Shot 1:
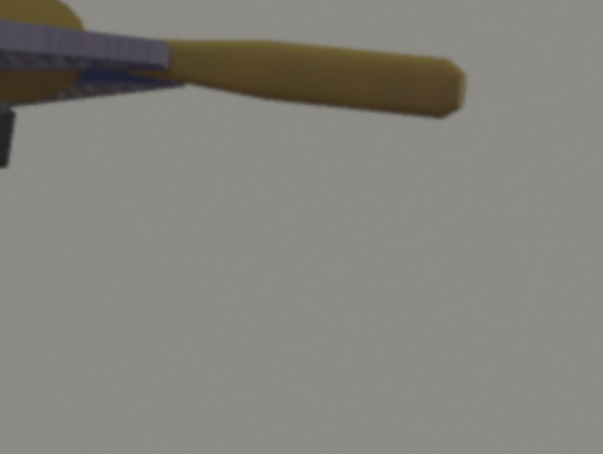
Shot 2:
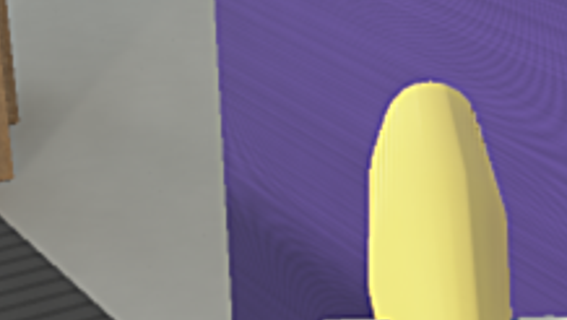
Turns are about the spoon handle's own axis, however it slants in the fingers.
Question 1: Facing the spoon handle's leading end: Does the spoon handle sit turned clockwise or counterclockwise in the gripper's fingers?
Counterclockwise
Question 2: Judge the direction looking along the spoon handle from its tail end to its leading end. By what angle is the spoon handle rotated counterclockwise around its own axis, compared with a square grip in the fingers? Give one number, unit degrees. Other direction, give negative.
-18
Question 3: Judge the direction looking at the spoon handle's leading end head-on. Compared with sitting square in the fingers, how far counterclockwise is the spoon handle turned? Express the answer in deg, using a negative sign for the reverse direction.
18
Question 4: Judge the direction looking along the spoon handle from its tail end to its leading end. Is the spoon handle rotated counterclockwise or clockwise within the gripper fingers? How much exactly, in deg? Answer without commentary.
Clockwise, 18°
